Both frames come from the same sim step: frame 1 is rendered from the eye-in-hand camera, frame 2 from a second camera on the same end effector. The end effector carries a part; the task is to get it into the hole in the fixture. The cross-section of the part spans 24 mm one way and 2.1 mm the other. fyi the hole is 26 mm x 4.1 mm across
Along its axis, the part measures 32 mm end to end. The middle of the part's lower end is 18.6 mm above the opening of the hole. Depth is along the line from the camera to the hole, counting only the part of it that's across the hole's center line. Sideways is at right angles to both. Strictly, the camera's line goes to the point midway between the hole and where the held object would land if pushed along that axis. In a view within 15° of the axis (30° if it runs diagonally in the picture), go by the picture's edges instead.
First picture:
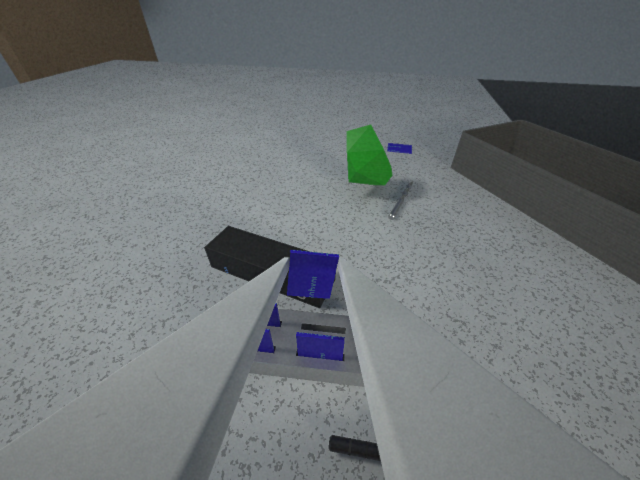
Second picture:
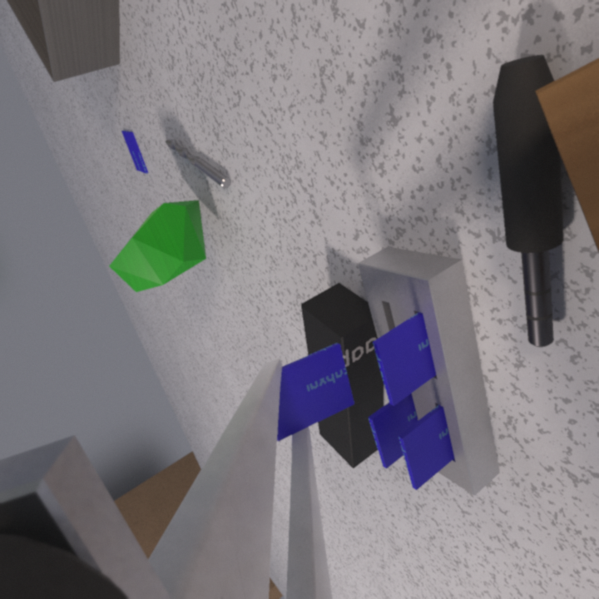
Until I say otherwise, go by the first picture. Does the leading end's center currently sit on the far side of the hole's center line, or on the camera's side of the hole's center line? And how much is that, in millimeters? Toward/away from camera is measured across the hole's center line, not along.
far side, 9.5 mm
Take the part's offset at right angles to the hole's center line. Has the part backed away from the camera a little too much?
Yes
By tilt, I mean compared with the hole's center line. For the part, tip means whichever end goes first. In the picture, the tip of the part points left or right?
left
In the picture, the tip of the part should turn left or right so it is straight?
right
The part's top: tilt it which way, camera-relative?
Toward the camera.
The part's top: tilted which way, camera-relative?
Away from the camera.
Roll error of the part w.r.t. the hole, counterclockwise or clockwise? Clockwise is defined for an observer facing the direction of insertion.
counterclockwise
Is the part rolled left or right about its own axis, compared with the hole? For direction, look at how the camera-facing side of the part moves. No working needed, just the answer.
right
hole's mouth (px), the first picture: (323, 328)
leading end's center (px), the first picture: (308, 295)
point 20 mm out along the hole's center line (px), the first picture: (323, 308)
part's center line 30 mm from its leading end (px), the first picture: (314, 256)
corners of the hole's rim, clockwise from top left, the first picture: (301, 323), (346, 327), (345, 334), (300, 329)
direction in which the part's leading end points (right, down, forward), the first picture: [-0.13, 0.77, 0.62]
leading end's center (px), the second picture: (346, 373)
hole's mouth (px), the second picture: (393, 333)
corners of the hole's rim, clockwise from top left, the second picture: (381, 300), (389, 302), (404, 364), (397, 361)
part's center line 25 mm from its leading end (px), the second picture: (285, 401)
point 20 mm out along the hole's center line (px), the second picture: (350, 360)
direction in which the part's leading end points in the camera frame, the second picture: [0.86, -0.32, 0.39]
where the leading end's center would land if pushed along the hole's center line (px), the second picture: (383, 348)
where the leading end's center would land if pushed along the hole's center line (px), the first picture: (309, 314)
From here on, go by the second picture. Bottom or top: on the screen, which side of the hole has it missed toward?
bottom
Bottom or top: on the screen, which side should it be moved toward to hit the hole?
top
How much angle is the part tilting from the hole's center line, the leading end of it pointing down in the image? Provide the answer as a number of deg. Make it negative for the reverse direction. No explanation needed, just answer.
+8
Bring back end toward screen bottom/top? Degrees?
Toward screen bottom, 8°
